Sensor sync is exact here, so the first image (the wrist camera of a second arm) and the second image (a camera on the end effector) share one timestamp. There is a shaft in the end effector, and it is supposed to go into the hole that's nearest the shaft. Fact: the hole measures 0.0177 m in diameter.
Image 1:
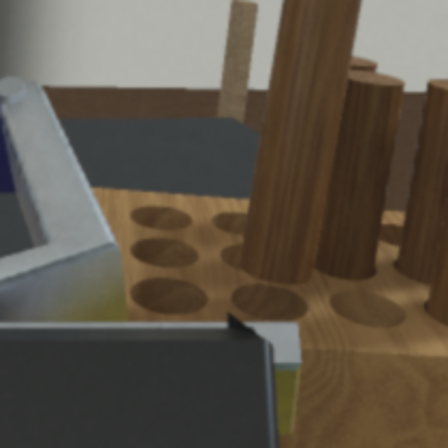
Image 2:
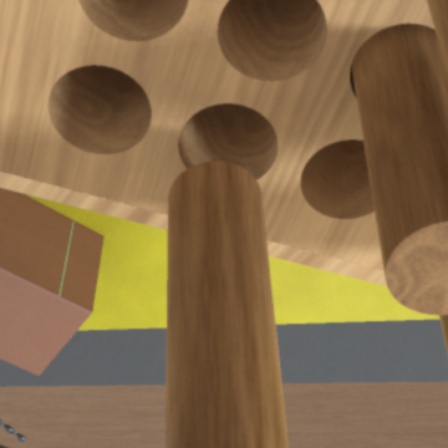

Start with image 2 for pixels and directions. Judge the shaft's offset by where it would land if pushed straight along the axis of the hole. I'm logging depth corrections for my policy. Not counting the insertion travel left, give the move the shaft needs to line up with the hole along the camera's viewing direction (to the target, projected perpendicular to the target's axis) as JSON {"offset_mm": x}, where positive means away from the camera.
{"offset_mm": -4.1}
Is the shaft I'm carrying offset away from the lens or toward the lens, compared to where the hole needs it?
It's offset away from the lens.
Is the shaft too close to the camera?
No.
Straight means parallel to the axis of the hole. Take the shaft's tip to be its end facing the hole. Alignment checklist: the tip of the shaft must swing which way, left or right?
right
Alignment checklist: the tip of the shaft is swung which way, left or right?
left
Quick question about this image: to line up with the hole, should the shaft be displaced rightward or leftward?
It should be displaced rightward.
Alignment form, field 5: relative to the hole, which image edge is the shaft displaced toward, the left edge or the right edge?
Left edge
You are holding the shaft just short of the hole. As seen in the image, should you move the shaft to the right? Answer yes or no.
Yes
